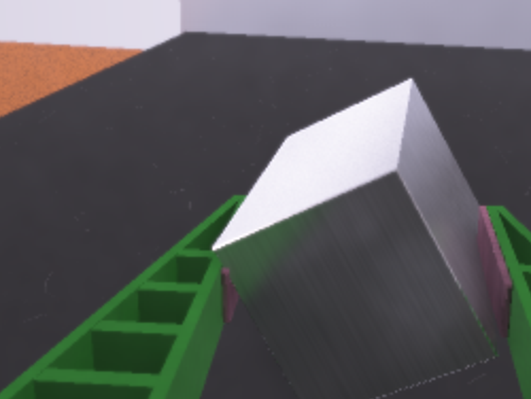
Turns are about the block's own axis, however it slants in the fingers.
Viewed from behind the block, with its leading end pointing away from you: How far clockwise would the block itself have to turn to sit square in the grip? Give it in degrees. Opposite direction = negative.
29

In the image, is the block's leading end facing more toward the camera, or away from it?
away

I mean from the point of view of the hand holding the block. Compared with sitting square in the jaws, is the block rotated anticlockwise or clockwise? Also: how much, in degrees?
29° anticlockwise

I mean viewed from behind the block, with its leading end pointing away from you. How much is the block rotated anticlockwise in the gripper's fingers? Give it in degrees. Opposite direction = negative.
29
